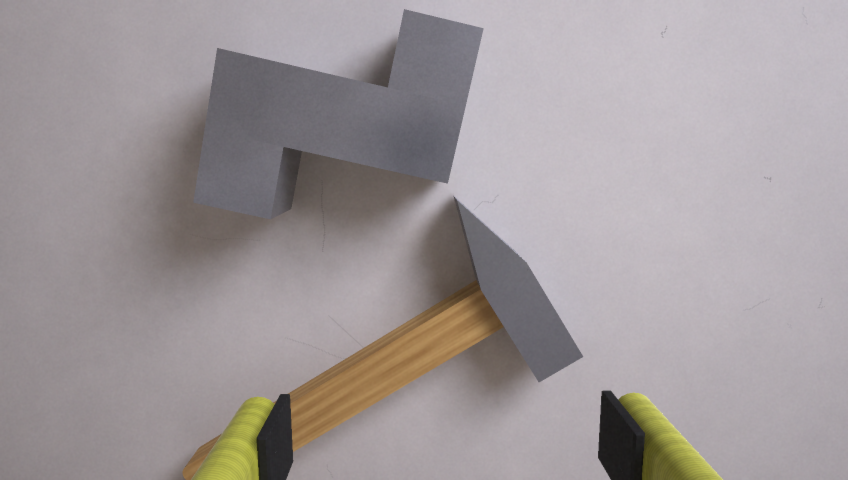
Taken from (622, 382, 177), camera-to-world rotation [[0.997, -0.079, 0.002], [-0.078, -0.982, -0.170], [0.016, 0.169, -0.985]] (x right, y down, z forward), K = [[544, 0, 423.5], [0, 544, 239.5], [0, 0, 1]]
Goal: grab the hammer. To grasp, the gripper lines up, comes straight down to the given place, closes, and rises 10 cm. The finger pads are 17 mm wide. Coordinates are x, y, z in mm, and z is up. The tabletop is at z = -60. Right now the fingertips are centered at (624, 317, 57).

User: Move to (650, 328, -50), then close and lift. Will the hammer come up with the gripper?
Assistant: Yes

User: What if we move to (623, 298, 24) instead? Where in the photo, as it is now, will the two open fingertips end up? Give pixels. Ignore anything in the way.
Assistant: (321, 428) and (562, 425)

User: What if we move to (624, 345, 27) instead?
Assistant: (305, 280) and (563, 278)
